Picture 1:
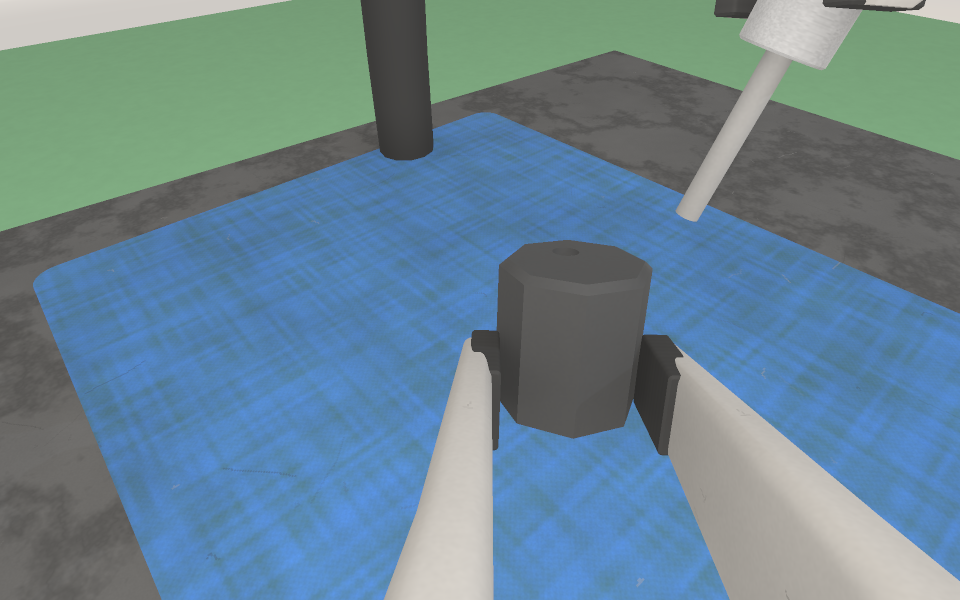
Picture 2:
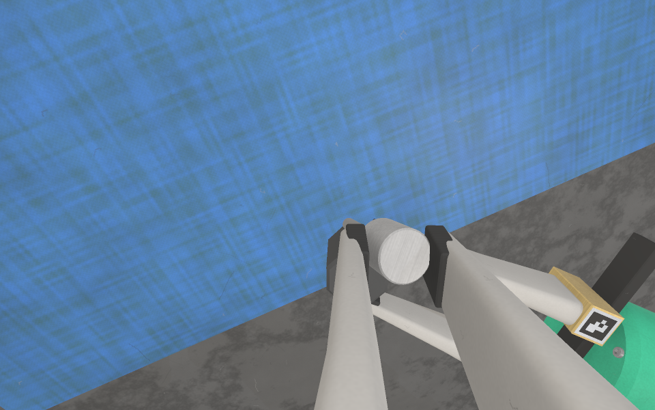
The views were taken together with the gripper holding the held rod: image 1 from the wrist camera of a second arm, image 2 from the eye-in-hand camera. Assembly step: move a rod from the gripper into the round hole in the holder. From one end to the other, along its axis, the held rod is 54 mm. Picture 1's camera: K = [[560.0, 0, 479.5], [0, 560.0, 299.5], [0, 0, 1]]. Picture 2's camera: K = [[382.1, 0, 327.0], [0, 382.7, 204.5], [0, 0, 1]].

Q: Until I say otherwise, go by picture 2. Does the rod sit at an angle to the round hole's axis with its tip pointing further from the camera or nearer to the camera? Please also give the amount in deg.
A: further, 11°

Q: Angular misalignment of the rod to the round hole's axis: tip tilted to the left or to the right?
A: left

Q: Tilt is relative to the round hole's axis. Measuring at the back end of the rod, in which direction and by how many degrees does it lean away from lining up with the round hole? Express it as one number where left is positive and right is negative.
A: -17°

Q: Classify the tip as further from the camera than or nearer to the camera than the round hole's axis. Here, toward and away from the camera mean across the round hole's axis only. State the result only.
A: nearer

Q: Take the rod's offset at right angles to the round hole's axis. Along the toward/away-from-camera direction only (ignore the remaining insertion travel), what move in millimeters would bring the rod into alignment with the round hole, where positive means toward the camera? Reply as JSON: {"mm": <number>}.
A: {"mm": -29.8}

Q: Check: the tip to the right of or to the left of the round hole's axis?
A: right

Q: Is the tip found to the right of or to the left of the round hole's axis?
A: right
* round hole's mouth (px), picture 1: [565, 251]
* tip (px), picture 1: [686, 215]
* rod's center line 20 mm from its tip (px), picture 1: [735, 130]
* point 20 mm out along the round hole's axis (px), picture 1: [573, 154]
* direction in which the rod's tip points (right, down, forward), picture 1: [-0.30, 0.79, 0.54]
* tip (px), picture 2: [348, 223]
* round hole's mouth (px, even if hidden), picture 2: [345, 279]
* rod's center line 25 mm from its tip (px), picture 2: [369, 236]
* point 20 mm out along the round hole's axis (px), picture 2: [346, 304]
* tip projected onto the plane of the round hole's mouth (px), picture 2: [348, 219]
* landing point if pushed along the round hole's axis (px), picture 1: [682, 239]

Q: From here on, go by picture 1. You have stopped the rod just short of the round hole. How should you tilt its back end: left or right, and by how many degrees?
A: Left, 19°

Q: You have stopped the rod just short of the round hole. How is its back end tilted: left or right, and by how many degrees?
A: Right, 19°
